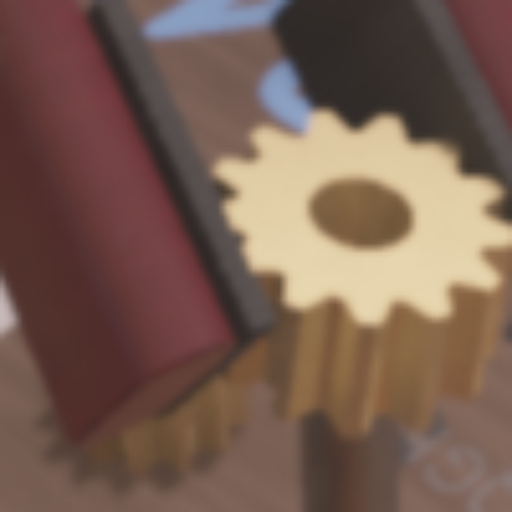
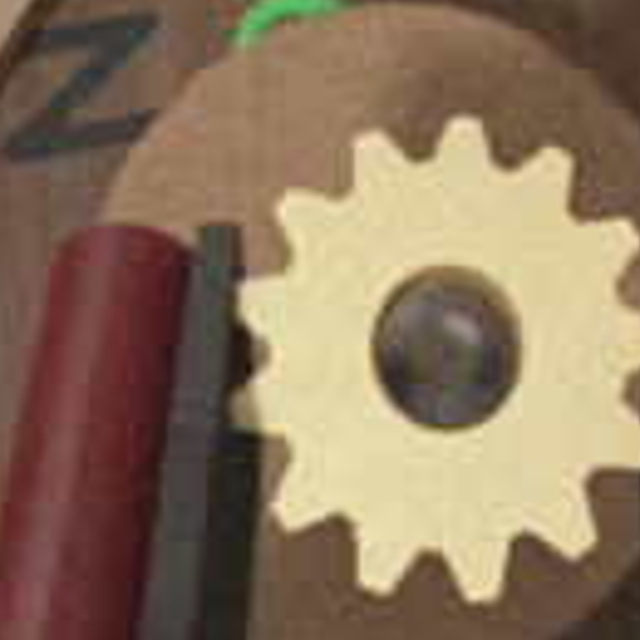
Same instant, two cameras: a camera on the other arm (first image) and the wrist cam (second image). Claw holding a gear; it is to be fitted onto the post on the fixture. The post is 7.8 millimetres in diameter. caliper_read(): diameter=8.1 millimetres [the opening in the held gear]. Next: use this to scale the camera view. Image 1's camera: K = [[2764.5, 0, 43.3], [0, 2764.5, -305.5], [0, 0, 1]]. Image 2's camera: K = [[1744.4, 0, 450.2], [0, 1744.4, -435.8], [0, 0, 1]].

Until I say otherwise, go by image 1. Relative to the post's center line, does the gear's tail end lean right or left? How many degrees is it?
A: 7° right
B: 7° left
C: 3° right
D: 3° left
A
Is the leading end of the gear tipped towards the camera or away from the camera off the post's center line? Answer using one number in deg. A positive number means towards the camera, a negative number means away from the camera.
-2
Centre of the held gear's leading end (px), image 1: (345, 326)
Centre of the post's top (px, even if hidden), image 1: (346, 343)
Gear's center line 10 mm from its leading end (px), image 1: (359, 228)
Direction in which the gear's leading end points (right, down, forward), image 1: [-0.05, 0.85, 0.53]
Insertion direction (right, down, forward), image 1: [0.07, 0.87, 0.49]
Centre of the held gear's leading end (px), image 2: (447, 356)
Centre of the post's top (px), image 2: (445, 352)
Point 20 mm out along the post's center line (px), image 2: (480, 378)
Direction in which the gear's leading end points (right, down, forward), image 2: [0.00, 0.45, 0.89]
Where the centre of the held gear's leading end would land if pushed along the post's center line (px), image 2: (445, 354)
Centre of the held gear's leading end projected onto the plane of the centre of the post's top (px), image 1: (345, 342)
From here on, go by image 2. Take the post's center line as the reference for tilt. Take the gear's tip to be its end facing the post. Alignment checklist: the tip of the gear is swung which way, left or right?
right
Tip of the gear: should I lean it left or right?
Left.
